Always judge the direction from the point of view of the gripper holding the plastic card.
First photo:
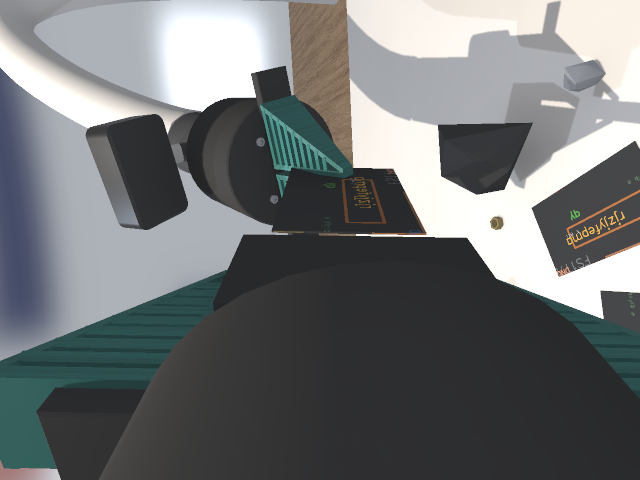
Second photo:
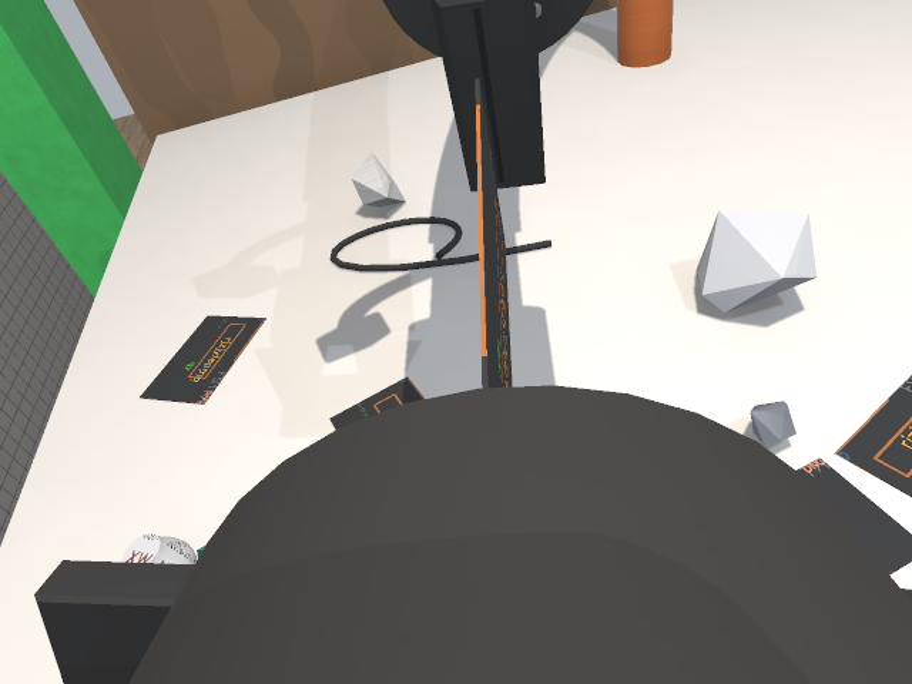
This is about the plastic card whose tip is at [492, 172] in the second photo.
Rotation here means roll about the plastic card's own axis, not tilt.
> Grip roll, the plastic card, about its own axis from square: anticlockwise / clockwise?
Anticlockwise

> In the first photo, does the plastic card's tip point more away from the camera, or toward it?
Toward
